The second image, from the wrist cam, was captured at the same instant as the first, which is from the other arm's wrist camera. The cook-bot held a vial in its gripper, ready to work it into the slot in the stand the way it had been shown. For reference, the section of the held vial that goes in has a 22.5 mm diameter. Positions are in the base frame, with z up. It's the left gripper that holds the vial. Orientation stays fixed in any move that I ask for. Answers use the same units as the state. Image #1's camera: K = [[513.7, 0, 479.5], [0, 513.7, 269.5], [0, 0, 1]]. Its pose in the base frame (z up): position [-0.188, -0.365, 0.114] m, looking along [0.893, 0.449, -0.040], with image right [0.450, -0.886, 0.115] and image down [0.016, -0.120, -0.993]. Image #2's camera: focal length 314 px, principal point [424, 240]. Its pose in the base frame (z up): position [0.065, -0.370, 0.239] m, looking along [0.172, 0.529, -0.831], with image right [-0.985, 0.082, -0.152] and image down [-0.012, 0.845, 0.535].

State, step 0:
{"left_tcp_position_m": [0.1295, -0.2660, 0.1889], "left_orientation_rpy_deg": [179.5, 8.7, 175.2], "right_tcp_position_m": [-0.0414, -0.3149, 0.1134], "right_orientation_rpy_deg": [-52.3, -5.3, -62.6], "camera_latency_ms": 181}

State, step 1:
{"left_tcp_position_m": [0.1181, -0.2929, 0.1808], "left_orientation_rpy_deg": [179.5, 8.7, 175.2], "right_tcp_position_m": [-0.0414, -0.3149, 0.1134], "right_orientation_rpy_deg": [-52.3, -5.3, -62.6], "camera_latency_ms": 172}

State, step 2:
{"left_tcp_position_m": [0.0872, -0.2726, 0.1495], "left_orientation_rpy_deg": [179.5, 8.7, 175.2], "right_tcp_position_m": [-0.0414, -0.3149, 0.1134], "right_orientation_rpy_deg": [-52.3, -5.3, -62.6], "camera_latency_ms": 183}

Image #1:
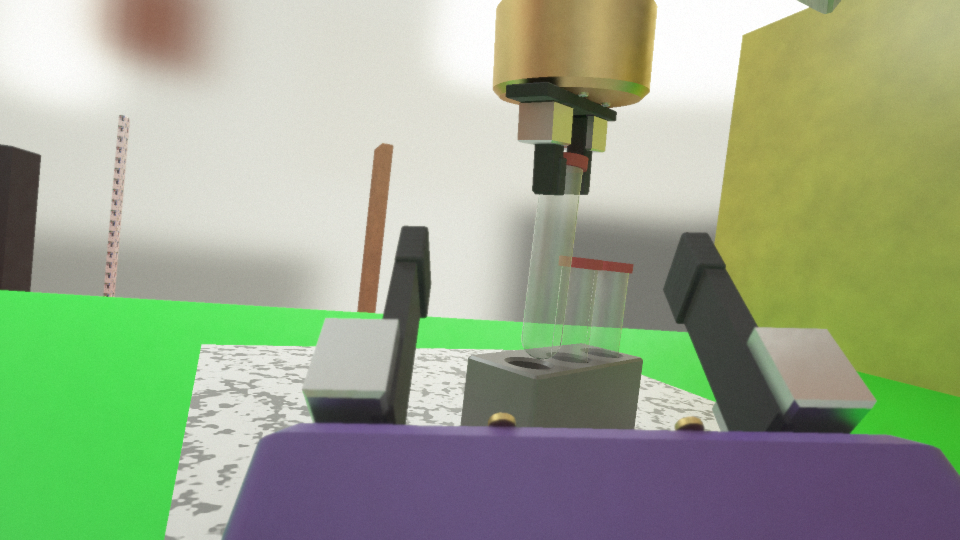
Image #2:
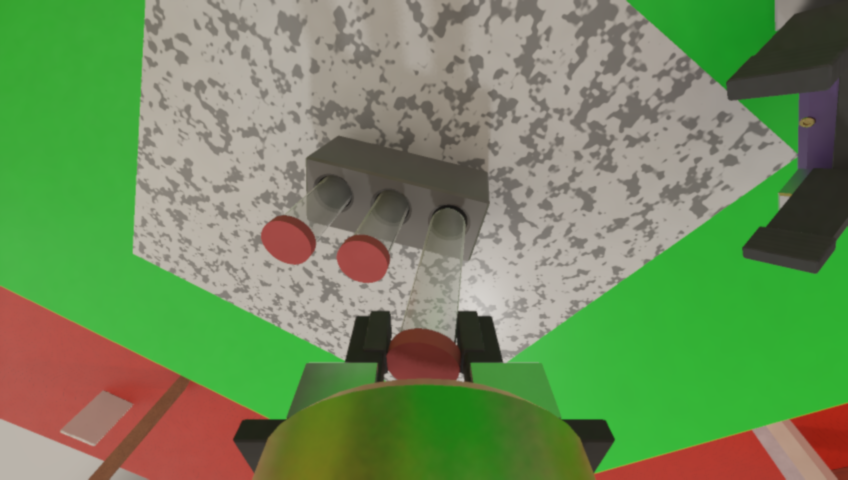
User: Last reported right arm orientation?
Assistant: [-52.3, -5.3, -62.6]

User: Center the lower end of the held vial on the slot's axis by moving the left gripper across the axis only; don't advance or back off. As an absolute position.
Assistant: [0.0877, -0.2671, 0.1495]
